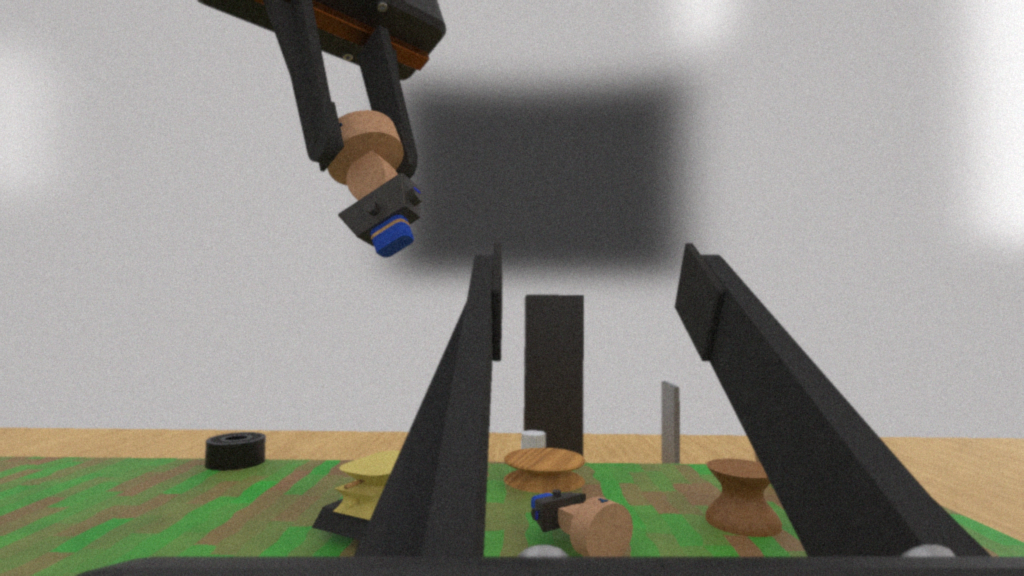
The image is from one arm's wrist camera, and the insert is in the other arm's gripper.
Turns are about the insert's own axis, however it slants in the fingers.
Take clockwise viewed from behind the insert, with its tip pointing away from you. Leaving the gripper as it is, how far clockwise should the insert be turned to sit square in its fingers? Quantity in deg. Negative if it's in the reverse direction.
24
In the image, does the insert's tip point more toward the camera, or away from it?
Toward
